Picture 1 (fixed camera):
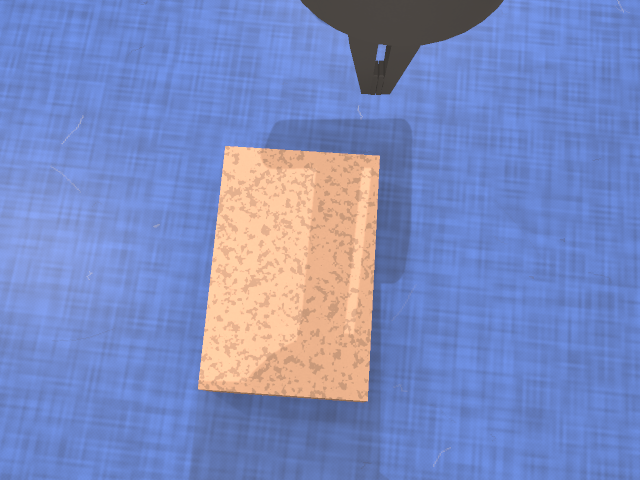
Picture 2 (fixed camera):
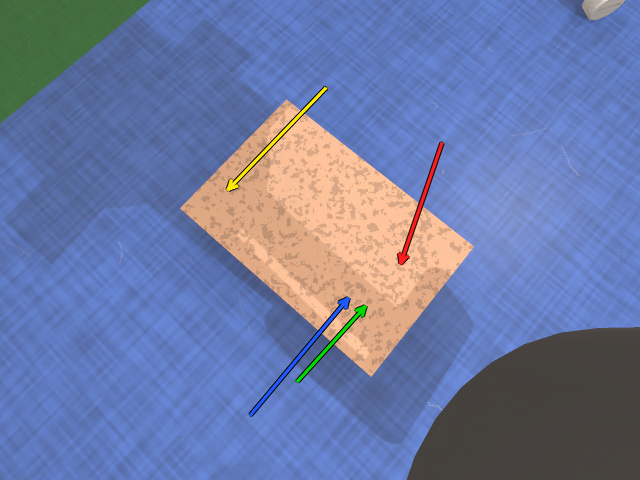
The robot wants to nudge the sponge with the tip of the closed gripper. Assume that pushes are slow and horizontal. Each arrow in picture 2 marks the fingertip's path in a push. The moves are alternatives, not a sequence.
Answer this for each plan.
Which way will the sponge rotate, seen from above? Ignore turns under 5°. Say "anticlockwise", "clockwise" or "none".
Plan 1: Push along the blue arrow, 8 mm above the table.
anticlockwise
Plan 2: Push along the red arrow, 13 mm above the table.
clockwise
